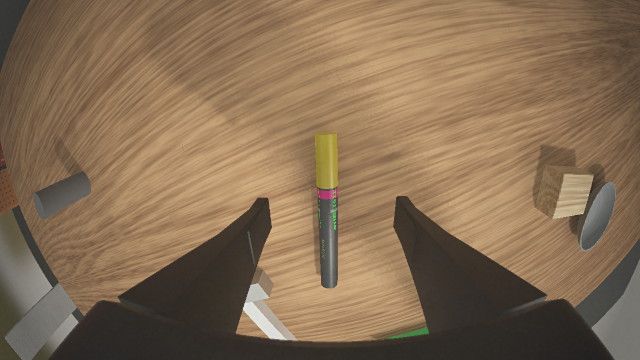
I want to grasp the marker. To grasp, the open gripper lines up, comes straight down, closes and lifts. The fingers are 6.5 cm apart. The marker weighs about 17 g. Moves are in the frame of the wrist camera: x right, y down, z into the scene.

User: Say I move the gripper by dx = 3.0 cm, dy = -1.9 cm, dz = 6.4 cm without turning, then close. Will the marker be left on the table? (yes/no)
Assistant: yes

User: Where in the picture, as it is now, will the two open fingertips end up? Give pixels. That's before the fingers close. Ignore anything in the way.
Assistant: (324, 177) and (405, 177)

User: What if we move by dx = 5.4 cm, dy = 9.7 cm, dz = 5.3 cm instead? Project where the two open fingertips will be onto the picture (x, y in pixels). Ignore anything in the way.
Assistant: (353, 317) and (426, 310)

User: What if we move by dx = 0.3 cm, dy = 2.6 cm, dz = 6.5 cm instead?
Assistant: (290, 234) and (371, 233)
